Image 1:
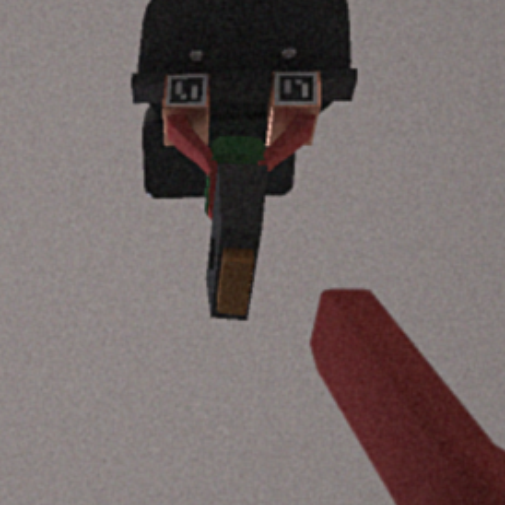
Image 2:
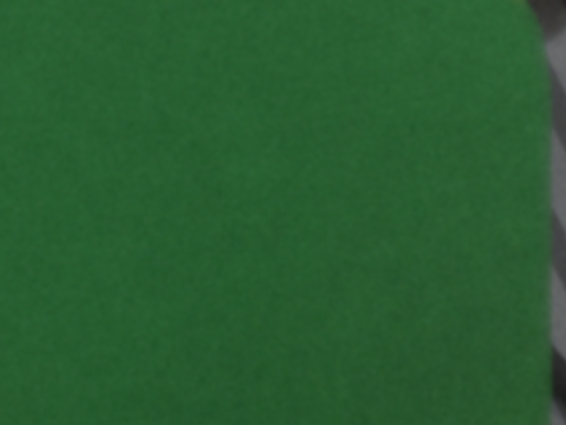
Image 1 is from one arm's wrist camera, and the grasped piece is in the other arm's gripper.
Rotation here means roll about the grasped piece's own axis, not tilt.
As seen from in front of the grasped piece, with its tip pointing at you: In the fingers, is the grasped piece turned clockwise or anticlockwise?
clockwise
